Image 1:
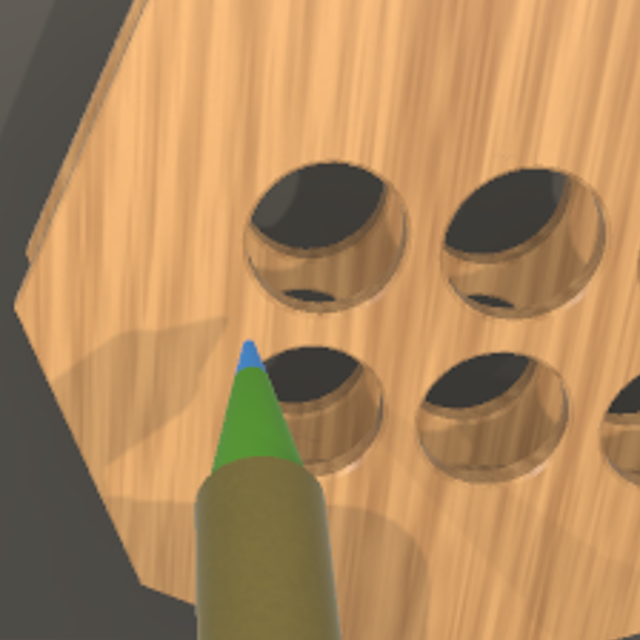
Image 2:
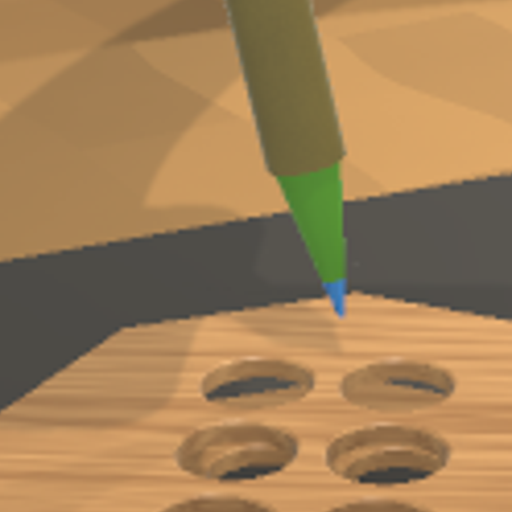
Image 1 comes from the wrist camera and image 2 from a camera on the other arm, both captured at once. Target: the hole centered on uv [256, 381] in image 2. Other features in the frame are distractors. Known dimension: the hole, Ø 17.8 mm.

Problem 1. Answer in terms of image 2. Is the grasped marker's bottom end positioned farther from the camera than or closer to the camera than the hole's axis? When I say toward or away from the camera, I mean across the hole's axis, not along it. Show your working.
Image 2: leading end at [341, 315], hole at [256, 381]
Image 1: leading end at [248, 344], hole at [308, 416]
Let g be the gap along the axis, d the offset away from image 2's camera, and s the offset to the right in image 2
s ≈ 13.9 mm
In image 2 it looks 9.7 mm out along the axis: 0.89 g + 0.45 d - 0.01 s = 9.7
In image 1 it looks -5.1 mm across the axis (right is positive): -0.99 d + 0.11 s = -5.1
Solving: g = 7.7 mm, d = 6.7 mm
So: farther
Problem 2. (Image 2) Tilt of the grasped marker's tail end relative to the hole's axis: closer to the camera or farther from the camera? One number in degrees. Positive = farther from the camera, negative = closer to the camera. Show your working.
If it were straight, the grasped marker would be seen about 65° from end-on
It's seen about 67° from end-on
Its tail end leans 67 - 65 = 2° farther from the camera, so its leading end points closer to the camera
So: 2
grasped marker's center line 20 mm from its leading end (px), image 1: [256, 461]
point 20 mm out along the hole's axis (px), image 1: [324, 505]
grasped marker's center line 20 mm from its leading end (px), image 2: [315, 200]
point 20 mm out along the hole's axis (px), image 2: [250, 264]
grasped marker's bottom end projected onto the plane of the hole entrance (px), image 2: [343, 359]
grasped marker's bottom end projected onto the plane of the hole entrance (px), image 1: [245, 314]
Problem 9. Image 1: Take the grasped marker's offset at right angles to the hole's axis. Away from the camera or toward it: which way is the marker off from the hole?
toward
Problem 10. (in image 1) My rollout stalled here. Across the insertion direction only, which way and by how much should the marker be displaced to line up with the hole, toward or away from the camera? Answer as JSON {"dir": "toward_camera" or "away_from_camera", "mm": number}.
{"dir": "away_from_camera", "mm": 14.3}
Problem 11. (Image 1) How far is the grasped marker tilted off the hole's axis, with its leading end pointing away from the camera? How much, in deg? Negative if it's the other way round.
-10
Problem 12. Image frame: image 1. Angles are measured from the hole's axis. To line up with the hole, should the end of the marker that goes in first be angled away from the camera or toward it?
away
